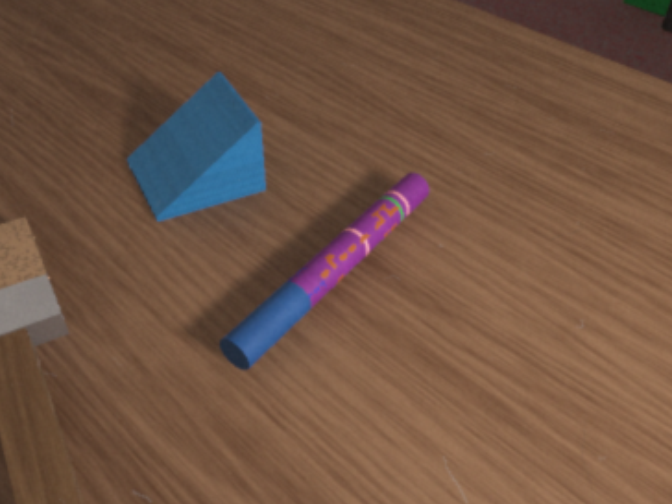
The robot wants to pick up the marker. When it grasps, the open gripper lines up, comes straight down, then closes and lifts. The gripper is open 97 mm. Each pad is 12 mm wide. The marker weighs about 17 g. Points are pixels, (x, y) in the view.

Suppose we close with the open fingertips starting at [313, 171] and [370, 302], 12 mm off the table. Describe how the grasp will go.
It slips out of the fingers as they lift.
